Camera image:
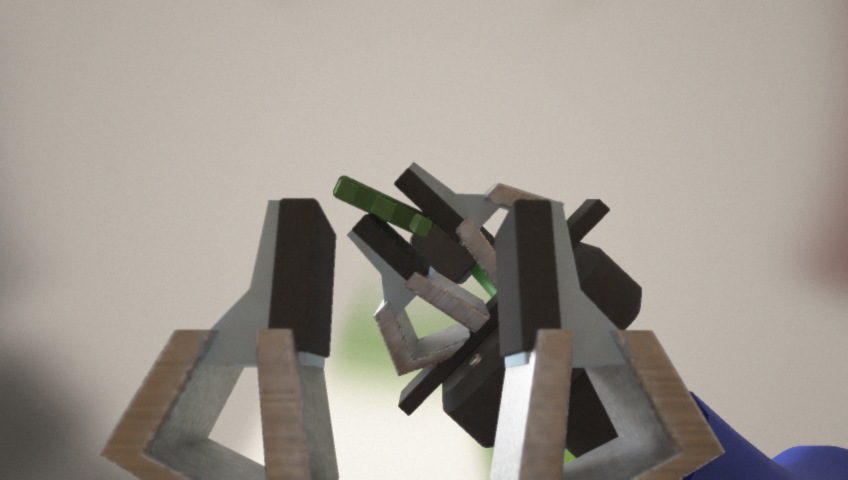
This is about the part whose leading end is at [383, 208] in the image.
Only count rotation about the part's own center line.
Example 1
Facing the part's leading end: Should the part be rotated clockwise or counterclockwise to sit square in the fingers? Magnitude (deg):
clockwise, 18°

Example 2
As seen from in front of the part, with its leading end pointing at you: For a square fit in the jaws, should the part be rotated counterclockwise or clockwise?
clockwise
